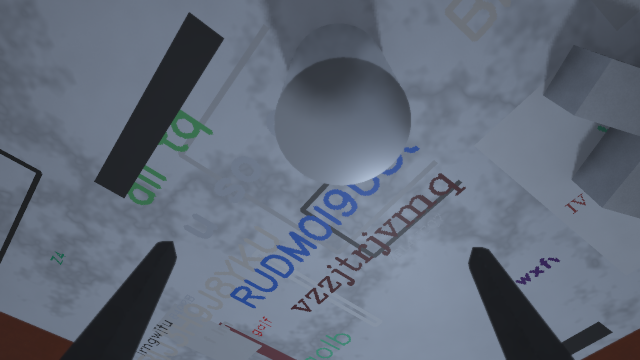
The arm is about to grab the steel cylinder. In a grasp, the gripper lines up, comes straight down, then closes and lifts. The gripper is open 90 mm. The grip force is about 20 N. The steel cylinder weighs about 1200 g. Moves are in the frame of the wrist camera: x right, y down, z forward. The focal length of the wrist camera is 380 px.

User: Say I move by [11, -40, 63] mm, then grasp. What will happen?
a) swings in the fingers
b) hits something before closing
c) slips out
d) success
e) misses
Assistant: c

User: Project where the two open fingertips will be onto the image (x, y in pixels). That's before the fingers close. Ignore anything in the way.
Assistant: [249, 139] and [440, 143]
